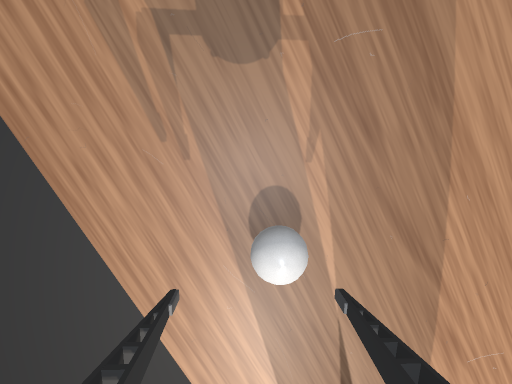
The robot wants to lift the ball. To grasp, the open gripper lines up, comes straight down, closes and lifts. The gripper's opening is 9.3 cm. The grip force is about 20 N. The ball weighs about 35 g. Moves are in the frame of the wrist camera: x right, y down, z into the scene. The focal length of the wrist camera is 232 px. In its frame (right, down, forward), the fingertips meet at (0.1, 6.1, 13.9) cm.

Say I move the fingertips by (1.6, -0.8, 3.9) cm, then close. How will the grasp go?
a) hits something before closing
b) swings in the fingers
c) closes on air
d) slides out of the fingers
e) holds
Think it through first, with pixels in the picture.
Open fingertips: (217, 261) and (338, 261)
Their height above the table: 4.3 cm
Way in: clear.
The fingers overlap it by 0.6 cm from their tips.
They meet a corner or a slope.
That's too steep for friction to hold.
Answer: d

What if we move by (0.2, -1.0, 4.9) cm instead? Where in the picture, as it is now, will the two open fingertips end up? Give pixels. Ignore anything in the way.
(202, 254) and (317, 254)

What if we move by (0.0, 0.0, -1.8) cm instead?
(167, 309) and (346, 308)

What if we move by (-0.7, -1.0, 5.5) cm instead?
(192, 252) and (304, 253)
